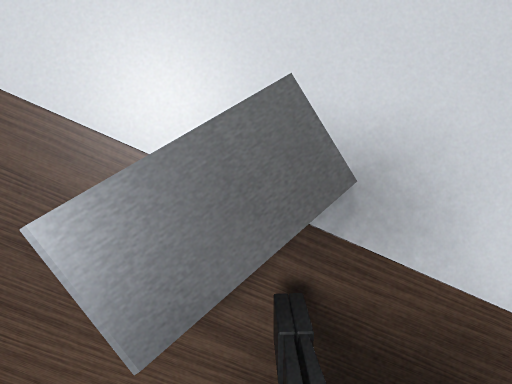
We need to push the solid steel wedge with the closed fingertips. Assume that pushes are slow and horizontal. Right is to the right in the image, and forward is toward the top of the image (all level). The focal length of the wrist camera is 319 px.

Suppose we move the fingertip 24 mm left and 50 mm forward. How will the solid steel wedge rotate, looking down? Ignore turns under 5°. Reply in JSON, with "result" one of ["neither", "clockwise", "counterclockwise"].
{"result": "counterclockwise"}
